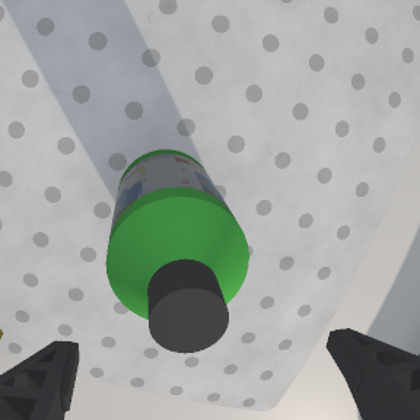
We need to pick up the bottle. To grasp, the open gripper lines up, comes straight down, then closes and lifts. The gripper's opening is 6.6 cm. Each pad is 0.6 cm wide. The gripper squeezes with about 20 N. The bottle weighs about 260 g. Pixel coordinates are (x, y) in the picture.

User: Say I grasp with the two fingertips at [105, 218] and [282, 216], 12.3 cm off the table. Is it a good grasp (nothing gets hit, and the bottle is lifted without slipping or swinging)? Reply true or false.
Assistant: false
